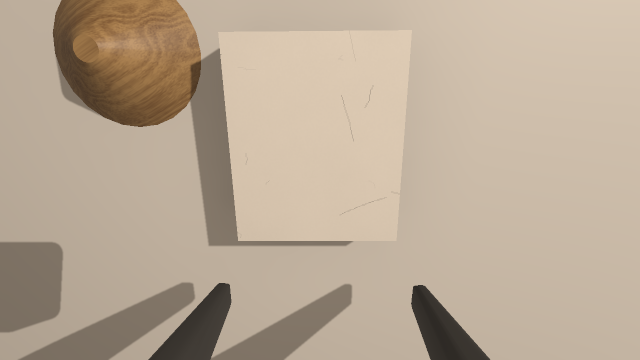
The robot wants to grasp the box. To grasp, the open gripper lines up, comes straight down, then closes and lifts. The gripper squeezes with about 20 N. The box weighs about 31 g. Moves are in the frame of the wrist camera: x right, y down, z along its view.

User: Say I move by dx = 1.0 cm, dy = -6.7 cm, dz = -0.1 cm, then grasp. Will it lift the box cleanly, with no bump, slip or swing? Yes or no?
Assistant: No

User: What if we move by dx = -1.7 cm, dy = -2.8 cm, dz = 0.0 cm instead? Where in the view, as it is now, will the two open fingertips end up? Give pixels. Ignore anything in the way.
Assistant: (191, 230) and (372, 232)
